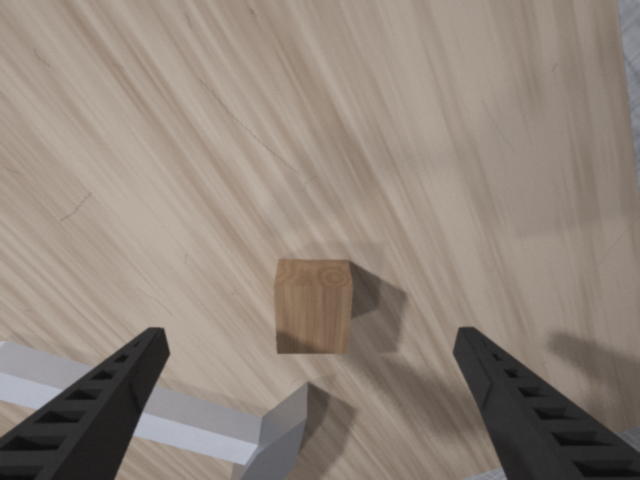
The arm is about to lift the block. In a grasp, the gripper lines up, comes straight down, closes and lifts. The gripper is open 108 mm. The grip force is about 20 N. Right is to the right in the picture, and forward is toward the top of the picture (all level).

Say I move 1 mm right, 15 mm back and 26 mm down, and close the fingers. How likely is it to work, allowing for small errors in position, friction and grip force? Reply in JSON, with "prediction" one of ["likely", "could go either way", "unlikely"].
{"prediction": "unlikely"}

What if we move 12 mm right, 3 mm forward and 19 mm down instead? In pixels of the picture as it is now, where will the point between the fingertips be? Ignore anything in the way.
(340, 303)

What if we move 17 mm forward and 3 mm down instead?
(312, 298)
